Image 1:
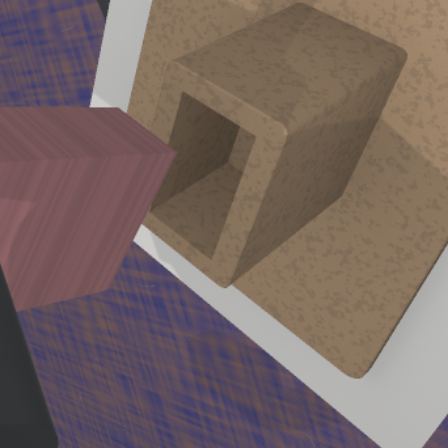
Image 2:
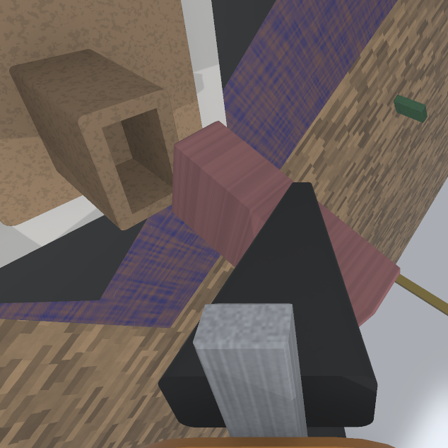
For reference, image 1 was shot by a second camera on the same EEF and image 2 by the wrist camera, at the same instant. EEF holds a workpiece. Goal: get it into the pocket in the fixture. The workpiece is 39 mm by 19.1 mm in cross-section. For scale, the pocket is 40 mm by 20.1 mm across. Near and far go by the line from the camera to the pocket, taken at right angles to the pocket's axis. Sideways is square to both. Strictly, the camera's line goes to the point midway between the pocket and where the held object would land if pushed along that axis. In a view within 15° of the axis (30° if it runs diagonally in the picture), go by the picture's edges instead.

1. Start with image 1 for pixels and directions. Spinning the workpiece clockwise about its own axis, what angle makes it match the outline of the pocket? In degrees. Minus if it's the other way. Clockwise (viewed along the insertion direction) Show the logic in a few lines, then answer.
Across its tip, its midline runs from (86, 259) to (147, 132)
Matched to the pocket, that would run from (85, 258) to (148, 132)
So it's rolled about 1° counterclockwise
Answer: +1
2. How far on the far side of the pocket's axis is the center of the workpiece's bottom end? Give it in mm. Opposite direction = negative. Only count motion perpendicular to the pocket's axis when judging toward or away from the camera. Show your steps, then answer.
Image 1: tip at (115, 198), pocket at (197, 178)
Image 2: tip at (192, 166), pocket at (143, 163)
Let g be the gap along the axis, d the offset away from image 1's camera, and s the offset downward in image 1
s ≈ -5.9 mm
In image 1 it looks 18.6 mm out along the axis: 0.72 g + 0.7 d + 0.02 s = 18.6
In image 2 it looks 13.2 mm out along the axis: 0.63 g - 0.39 d - 0.67 s = 13.2
Solving: g = 19.1 mm, d = 7.1 mm
Answer: +7.1
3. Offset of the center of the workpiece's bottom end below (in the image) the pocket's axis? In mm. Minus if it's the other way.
-5.9
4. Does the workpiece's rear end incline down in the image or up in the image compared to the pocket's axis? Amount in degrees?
Up, 15 deg
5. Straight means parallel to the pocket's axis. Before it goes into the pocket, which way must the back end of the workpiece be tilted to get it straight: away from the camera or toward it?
The back end must be tilted 14° away from the camera.
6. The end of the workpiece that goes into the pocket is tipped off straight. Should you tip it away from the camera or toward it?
toward
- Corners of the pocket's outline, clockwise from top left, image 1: (182, 91), (256, 136), (211, 260), (149, 212)
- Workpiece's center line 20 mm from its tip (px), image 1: (56, 205)
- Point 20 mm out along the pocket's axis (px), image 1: (143, 211)
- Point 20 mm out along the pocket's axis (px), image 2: (174, 185)
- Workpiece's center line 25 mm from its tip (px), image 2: (241, 208)
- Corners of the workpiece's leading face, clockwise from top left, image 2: (174, 143), (214, 121), (205, 184), (172, 207)
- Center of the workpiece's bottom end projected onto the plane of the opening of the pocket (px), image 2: (162, 147)
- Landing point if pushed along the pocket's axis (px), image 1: (166, 168)
